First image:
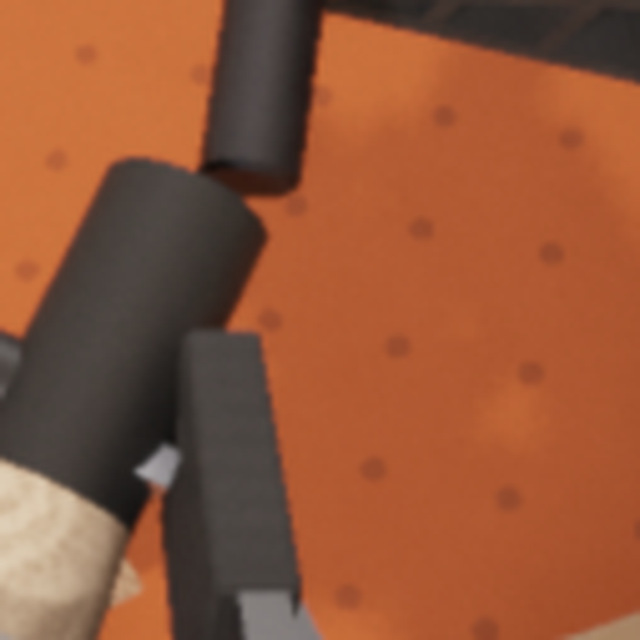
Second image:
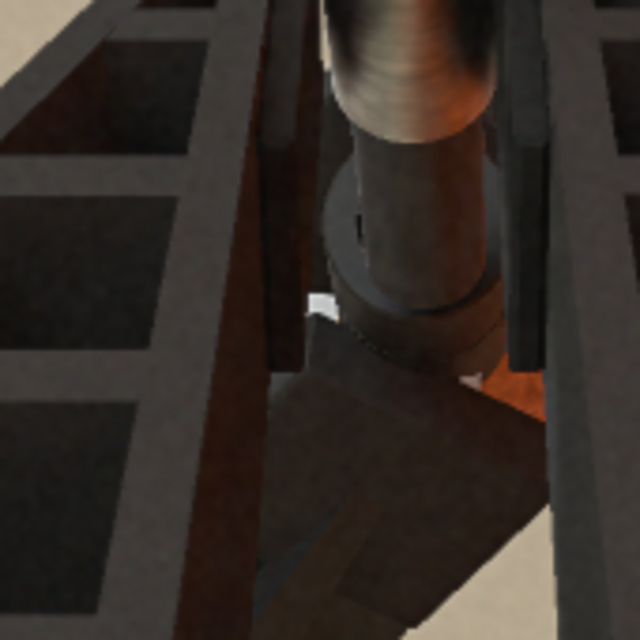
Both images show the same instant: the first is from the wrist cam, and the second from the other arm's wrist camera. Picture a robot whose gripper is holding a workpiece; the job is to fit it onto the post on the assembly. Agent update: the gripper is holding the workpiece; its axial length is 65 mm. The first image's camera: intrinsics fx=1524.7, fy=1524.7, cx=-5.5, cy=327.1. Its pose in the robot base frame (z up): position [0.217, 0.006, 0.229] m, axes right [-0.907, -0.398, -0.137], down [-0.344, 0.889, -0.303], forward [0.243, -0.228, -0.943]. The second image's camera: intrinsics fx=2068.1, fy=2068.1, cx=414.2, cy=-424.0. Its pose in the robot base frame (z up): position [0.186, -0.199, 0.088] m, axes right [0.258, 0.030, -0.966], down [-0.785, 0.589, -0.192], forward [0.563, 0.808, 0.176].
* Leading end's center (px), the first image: (187, 202)
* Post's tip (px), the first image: (247, 184)
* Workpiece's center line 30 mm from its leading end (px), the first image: (36, 516)
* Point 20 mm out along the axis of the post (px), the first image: (214, 409)
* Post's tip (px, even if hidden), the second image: (425, 258)
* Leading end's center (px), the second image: (419, 220)
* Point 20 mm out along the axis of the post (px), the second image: (434, 394)
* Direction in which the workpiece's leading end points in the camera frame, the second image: [-0.03, -0.55, -0.83]
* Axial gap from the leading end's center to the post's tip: 2.9 mm
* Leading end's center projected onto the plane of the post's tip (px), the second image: (418, 199)
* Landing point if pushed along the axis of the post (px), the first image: (192, 171)
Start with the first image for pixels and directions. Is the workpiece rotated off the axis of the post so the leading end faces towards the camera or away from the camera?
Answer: Away
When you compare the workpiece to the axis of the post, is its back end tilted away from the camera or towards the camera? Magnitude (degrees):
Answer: Towards, 4.0°
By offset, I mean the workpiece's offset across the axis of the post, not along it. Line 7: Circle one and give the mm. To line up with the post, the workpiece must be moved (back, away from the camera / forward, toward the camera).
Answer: Back, away from the camera, 1.6 mm
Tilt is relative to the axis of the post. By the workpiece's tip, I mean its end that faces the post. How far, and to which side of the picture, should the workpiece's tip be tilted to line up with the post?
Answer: 15.8° to the left
